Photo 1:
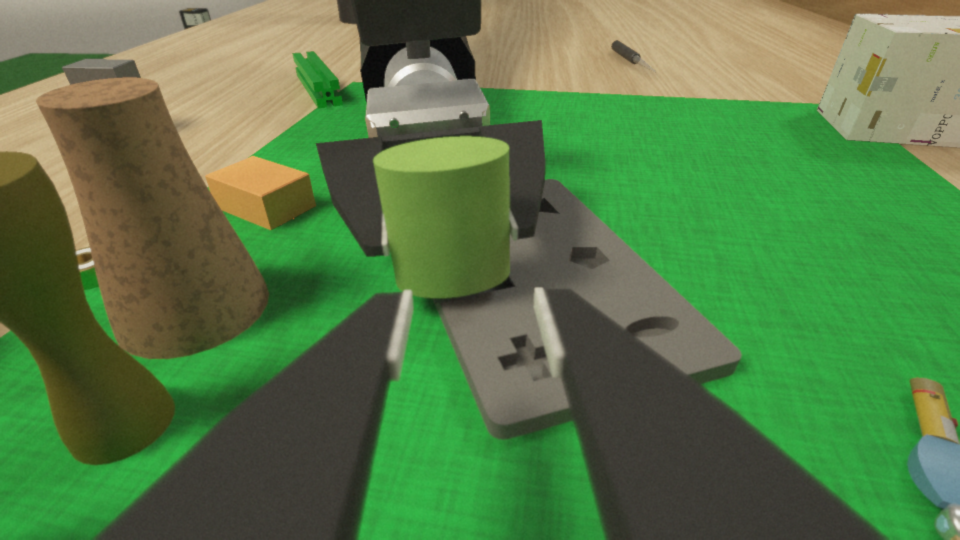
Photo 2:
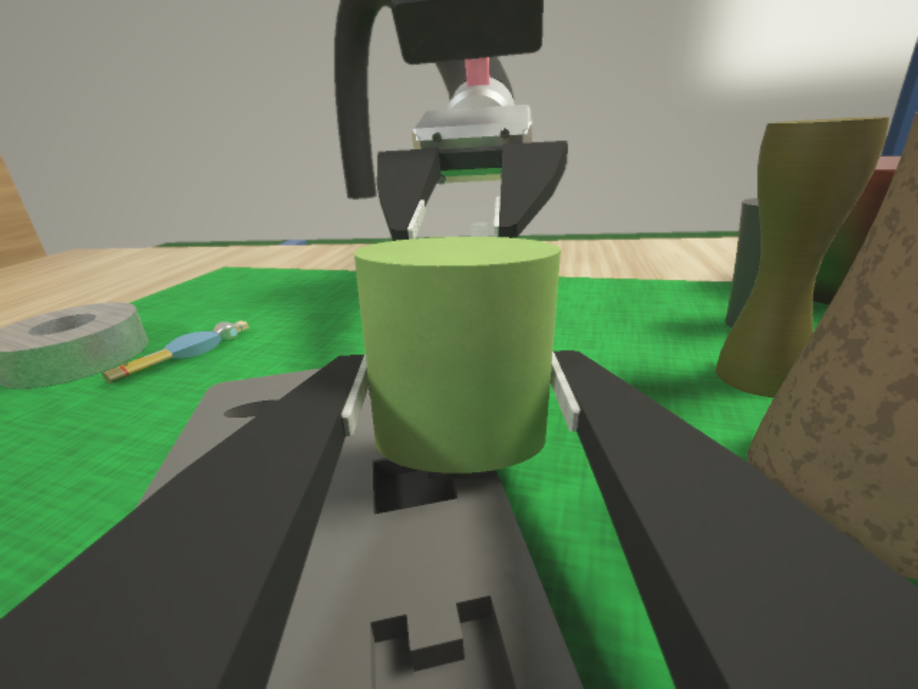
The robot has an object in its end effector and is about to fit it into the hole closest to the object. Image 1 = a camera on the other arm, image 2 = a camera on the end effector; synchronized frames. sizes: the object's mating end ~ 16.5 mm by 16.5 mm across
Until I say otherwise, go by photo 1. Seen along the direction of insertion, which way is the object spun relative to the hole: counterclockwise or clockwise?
It's spun clockwise.
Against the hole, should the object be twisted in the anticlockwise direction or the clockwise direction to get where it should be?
anticlockwise
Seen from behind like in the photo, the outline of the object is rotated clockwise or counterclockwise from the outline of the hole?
clockwise
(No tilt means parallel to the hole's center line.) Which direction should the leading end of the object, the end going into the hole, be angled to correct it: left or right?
left
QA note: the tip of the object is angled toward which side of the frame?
Right
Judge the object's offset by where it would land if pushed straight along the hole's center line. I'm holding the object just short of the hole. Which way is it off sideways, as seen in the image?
Left.
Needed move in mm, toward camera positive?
-7.5 mm
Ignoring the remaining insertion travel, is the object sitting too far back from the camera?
No.
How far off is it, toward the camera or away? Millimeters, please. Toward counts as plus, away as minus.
+7.5 mm
